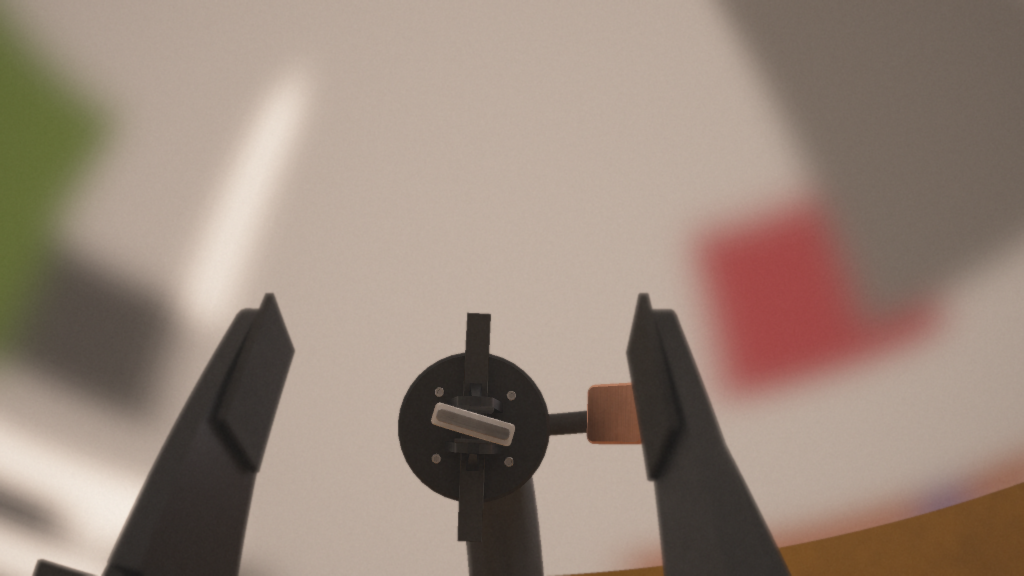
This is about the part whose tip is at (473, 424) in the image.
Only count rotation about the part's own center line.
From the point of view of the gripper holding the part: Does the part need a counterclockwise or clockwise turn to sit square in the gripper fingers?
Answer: Clockwise
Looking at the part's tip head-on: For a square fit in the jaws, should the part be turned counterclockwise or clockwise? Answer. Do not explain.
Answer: Counterclockwise
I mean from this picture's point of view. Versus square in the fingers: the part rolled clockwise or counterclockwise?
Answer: Clockwise
